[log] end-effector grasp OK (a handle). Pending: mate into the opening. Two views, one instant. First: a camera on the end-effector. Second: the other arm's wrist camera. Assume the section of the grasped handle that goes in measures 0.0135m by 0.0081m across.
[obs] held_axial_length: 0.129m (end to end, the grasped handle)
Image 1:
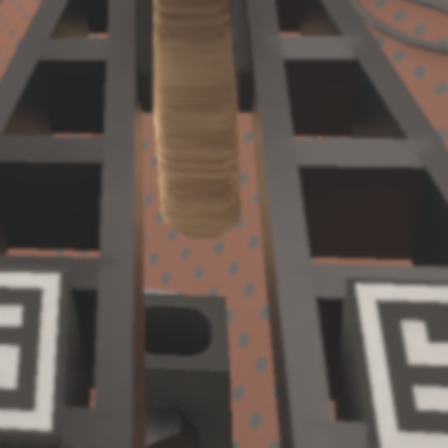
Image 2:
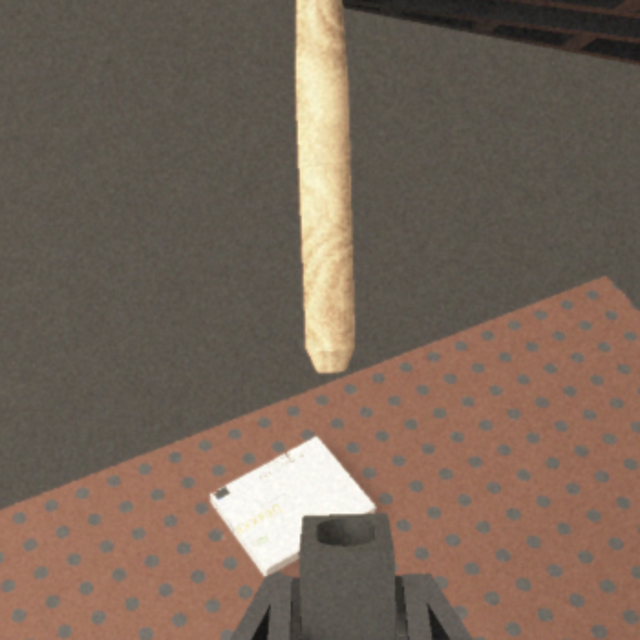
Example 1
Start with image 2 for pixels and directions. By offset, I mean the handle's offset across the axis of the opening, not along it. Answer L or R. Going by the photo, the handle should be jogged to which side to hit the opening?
R
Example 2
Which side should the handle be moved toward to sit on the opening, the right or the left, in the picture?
right
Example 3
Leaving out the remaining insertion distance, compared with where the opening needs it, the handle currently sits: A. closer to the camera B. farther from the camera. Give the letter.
B
